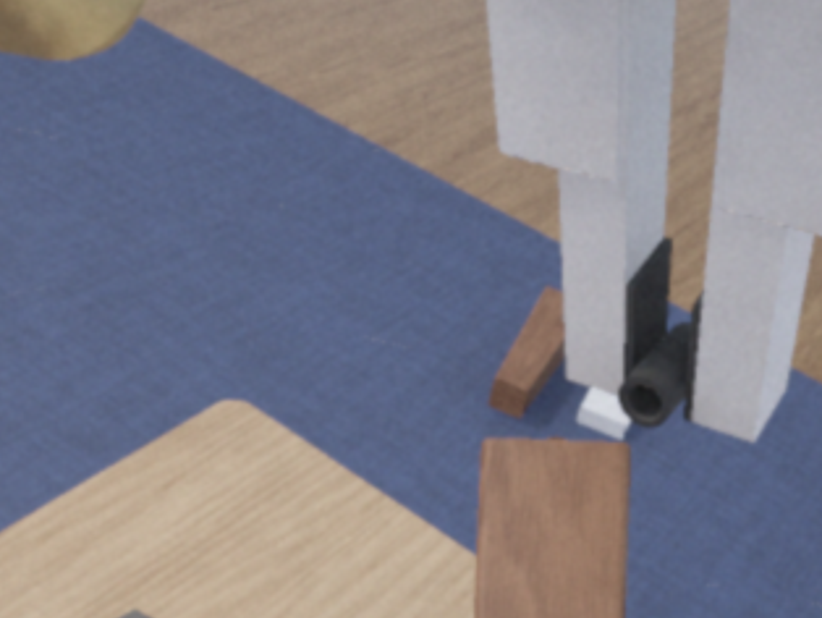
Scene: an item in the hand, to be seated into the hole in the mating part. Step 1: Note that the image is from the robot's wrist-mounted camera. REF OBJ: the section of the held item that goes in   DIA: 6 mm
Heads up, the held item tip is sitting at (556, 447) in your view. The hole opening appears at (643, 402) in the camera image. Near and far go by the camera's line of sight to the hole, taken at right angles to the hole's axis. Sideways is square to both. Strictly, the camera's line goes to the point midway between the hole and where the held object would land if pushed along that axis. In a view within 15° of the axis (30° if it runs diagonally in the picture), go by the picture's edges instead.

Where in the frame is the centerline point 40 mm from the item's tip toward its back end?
(550, 596)
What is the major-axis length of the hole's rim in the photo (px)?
37 px
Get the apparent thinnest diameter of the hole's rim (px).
28 px
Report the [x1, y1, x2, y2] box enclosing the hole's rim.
[626, 386, 660, 418]
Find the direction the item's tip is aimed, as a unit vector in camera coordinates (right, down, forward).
[0.07, -0.73, 0.69]
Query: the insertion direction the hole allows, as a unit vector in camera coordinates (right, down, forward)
[0.52, -0.59, 0.61]
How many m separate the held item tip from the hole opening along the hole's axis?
0.0111 m
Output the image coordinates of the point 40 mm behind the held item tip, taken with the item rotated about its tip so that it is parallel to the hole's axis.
(447, 566)
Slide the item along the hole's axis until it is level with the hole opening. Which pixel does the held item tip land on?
(581, 418)
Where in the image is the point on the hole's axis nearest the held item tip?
(618, 432)
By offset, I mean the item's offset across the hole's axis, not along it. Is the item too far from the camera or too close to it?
Too far from the camera, by 14.2 mm.
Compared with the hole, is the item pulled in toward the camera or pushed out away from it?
Pushed out
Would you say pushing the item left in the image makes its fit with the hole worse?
Yes
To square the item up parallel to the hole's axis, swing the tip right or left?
right
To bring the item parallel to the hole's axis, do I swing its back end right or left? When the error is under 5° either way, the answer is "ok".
left
